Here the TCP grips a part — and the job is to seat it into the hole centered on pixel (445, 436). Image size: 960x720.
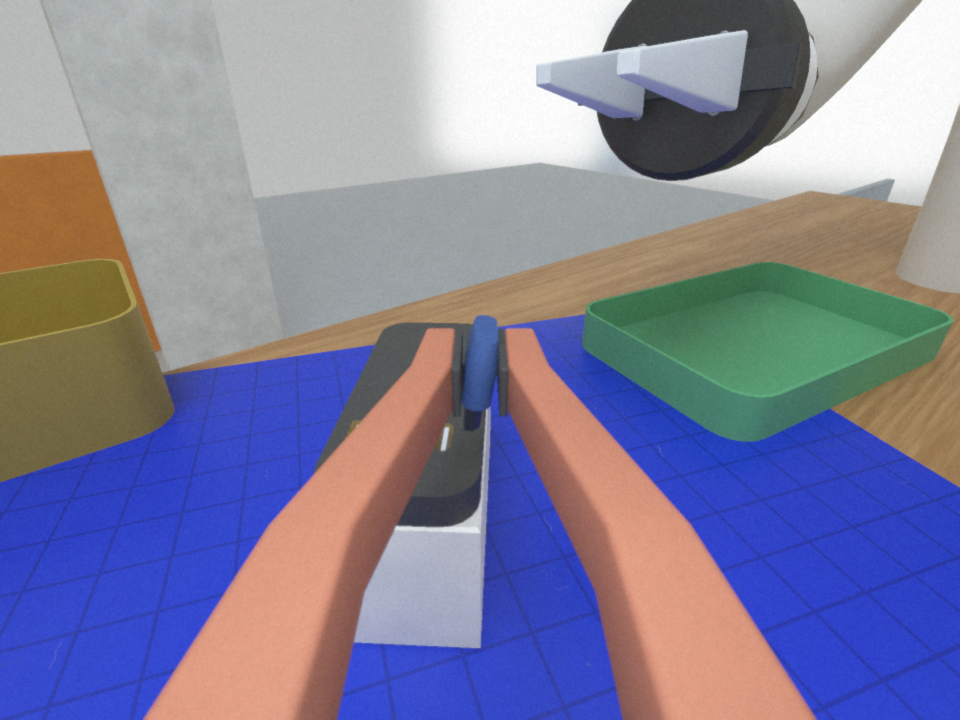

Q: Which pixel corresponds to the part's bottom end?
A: (471, 415)

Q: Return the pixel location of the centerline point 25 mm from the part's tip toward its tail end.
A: (484, 339)

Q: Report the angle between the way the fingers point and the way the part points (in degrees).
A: 87 degrees

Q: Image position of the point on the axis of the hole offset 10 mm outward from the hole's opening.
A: (443, 410)

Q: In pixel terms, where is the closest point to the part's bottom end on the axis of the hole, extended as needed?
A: (443, 393)

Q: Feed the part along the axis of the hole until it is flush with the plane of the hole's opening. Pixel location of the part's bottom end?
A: (472, 459)

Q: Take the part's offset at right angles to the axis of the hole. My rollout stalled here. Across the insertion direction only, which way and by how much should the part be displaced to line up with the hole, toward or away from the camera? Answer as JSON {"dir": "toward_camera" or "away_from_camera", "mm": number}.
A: {"dir": "away_from_camera", "mm": 12}

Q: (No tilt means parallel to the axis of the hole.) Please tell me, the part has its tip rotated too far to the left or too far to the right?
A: Too far to the left.

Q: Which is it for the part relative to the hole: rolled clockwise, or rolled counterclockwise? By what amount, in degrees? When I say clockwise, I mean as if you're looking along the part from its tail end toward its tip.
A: counterclockwise, 3 degrees

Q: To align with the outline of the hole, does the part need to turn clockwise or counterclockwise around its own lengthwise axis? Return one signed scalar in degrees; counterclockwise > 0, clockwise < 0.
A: -3

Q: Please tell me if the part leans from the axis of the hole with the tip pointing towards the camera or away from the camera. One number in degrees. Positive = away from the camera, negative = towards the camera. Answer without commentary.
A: 4

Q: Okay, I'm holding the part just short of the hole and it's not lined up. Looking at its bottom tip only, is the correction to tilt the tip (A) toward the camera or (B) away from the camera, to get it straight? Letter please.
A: A
